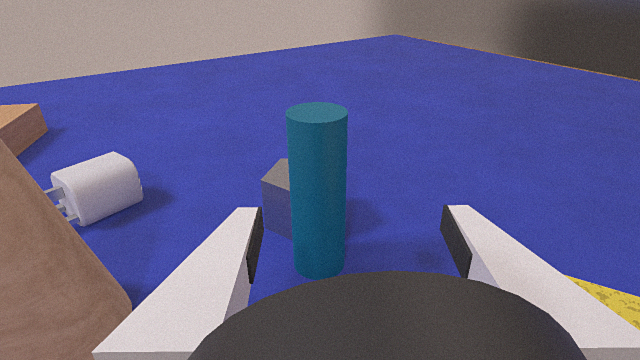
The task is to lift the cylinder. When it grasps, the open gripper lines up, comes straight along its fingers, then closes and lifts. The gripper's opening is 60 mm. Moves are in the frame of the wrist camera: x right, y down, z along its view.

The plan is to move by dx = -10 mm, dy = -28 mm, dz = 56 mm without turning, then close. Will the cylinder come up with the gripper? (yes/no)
no
